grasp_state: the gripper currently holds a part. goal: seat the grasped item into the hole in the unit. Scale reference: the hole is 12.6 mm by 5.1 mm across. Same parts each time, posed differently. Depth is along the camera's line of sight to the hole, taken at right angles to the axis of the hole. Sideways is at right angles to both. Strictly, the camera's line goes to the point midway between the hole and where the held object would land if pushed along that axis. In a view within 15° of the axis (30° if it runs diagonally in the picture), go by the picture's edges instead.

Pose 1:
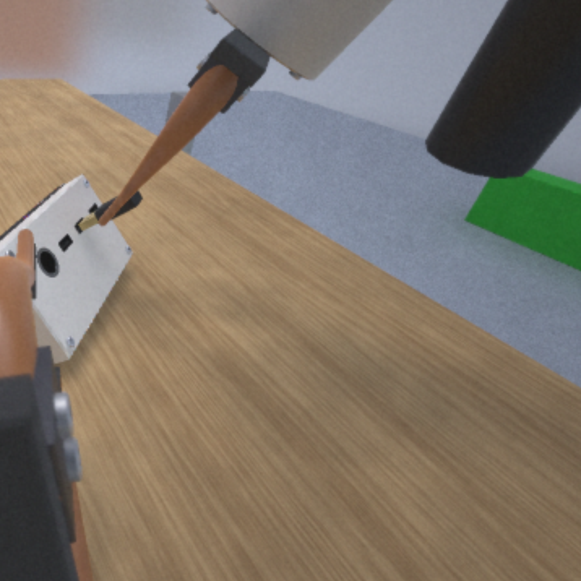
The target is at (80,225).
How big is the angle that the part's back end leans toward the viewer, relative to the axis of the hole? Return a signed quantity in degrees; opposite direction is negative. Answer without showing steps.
0

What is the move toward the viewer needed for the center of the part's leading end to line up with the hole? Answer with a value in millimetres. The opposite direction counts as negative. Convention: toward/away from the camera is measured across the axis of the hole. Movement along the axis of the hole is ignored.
0.0

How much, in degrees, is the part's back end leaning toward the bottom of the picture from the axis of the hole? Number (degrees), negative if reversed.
0

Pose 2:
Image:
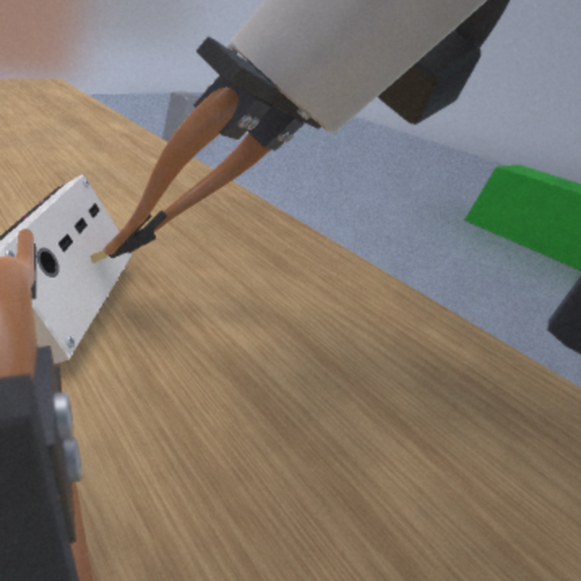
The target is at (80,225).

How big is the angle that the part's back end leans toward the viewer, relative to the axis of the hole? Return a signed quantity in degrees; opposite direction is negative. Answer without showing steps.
+5

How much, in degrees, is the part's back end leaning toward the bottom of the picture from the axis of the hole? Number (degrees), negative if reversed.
+1

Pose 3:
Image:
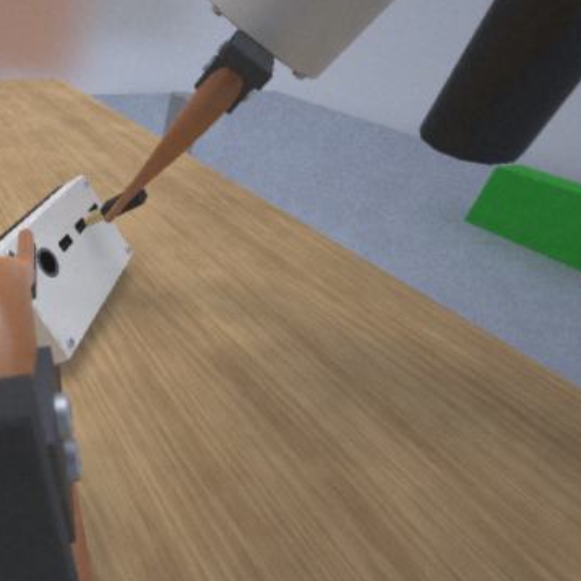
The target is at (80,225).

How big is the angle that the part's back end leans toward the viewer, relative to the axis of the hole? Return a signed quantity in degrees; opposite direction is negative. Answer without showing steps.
-2

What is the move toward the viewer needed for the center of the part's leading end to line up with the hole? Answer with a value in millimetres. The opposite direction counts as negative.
+5.4

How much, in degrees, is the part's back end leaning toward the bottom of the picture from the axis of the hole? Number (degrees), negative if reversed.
+2

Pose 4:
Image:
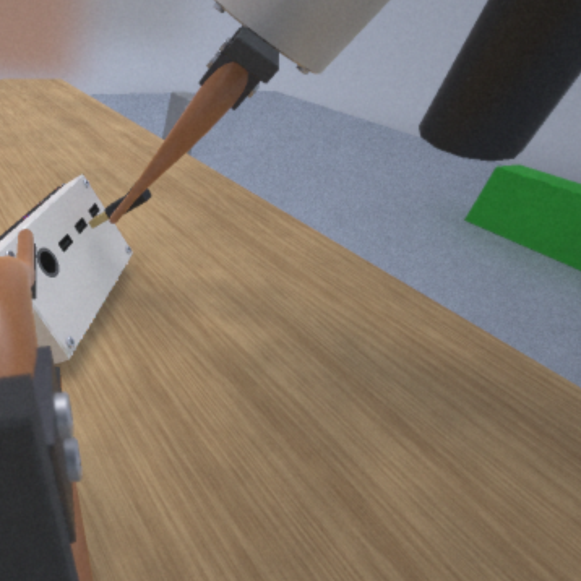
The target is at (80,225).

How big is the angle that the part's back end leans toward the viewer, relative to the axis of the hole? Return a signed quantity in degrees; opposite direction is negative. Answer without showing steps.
-4

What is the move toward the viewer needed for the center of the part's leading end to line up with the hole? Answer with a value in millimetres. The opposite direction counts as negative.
+5.4

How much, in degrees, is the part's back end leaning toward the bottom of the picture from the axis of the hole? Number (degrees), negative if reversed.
-2

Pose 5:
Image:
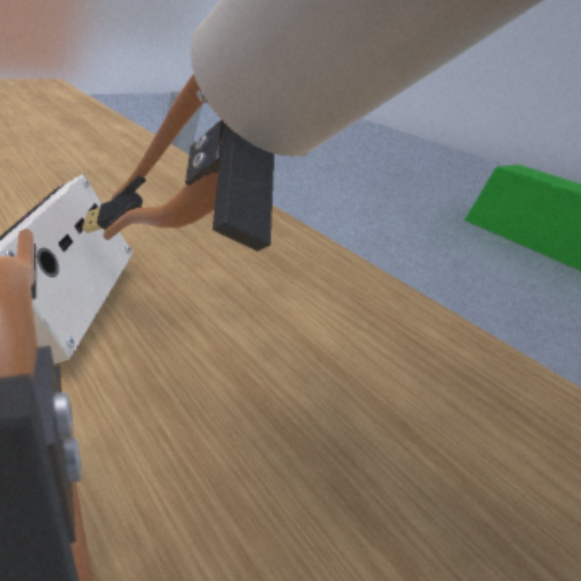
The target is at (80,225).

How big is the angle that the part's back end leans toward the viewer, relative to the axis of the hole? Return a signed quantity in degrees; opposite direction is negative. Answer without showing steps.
+12

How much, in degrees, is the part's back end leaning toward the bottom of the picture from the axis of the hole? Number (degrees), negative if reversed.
+6

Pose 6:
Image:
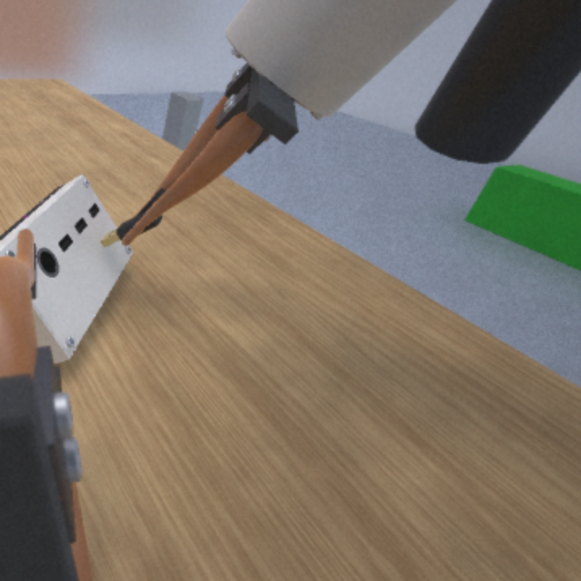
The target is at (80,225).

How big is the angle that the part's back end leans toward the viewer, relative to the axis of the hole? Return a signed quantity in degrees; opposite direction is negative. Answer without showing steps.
0

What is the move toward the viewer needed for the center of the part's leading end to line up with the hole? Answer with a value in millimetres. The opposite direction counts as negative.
+14.1

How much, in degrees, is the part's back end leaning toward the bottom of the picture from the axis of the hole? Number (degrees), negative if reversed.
0

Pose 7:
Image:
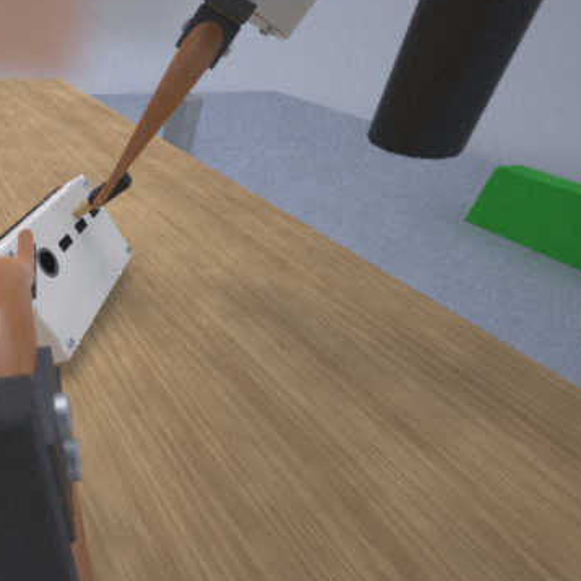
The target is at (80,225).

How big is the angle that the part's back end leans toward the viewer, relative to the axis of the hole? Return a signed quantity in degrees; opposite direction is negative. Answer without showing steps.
-8

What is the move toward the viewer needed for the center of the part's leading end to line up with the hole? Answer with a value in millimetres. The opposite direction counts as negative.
-1.2

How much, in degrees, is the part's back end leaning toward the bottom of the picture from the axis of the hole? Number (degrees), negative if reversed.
-6

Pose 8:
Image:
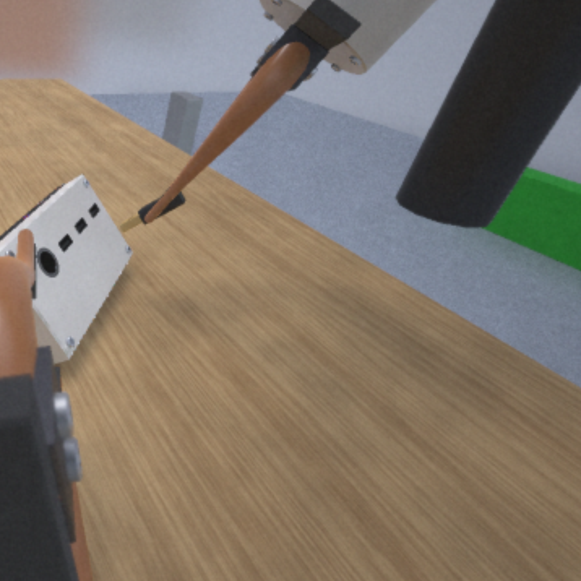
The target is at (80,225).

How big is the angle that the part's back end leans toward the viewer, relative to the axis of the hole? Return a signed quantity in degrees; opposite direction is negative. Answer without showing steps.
-11

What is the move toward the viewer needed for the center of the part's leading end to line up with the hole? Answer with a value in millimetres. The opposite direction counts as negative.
+6.3

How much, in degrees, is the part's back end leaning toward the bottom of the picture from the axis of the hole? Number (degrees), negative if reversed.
-2
